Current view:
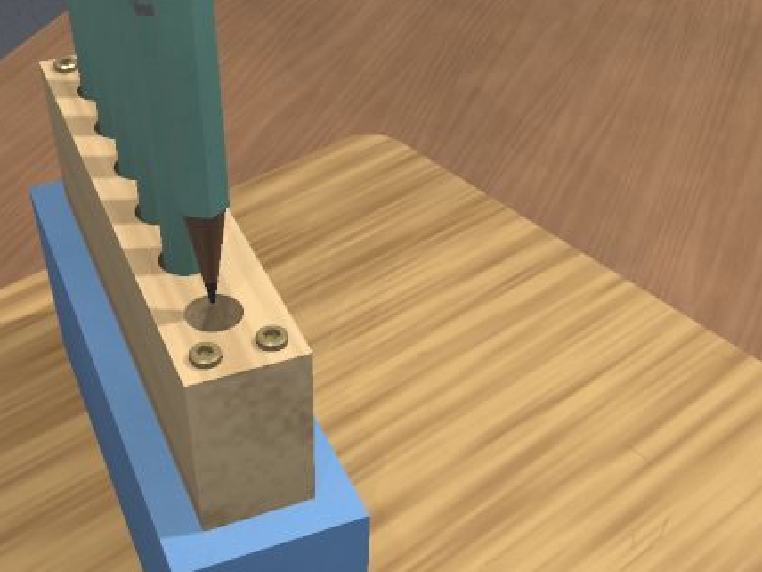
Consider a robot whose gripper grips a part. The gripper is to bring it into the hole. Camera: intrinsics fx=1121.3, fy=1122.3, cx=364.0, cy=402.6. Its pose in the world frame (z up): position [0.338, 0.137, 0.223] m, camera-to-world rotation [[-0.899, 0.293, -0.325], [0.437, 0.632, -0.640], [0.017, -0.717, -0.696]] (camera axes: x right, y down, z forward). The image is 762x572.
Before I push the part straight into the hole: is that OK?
Yes. It's lined up and straight, so guide it straight in.
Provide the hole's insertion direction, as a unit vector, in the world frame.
[0.00, 0.00, -1.00]
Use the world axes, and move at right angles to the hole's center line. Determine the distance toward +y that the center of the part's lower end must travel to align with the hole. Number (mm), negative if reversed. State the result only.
0.1
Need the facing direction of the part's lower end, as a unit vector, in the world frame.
[0.00, 0.00, -1.00]
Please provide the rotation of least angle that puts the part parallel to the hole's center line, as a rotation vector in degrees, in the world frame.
[0, 0, 0]
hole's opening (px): (214, 312)
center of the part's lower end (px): (212, 302)
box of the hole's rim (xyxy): [184, 294, 243, 332]
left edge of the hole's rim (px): (184, 315)
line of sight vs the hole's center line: 51 degrees
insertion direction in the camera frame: [-0.02, 0.72, 0.70]
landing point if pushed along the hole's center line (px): (213, 312)
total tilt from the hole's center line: 0 degrees
